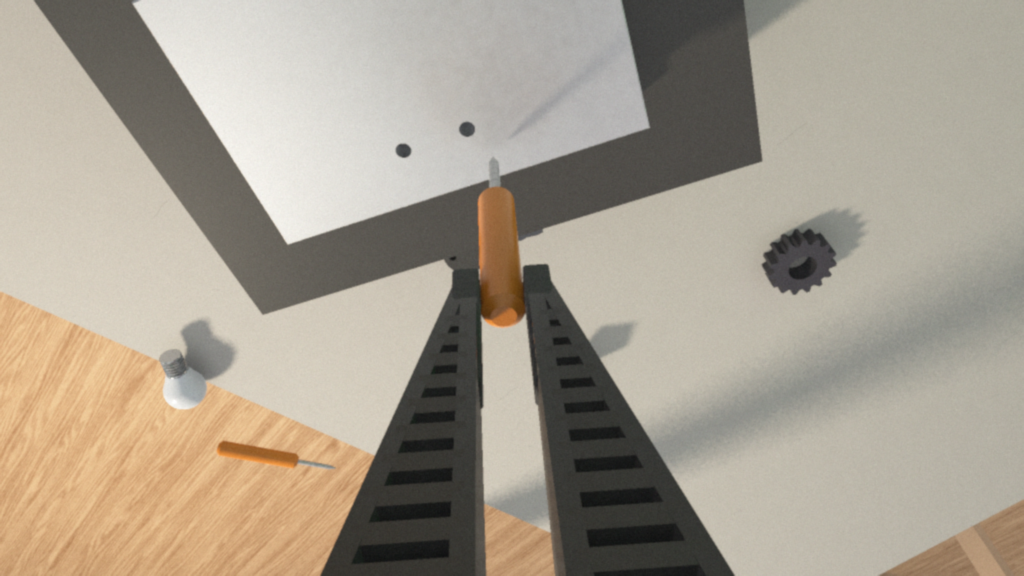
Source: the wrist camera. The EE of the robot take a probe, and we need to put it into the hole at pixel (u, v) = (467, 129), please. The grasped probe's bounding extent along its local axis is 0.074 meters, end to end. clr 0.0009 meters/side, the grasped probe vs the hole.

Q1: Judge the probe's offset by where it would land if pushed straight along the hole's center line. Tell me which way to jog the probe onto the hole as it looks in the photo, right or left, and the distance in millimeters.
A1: Left, 7 millimeters
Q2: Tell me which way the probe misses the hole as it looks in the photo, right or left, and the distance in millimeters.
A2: Right, 7 millimeters
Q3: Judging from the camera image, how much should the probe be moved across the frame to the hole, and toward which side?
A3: 7 mm toward the left
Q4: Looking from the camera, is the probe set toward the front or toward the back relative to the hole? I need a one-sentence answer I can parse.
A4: It is set toward the back.
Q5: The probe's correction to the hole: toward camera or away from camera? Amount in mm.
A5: Toward camera, 8 mm.
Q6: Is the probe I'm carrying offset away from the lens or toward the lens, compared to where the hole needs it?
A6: It's offset away from the lens.
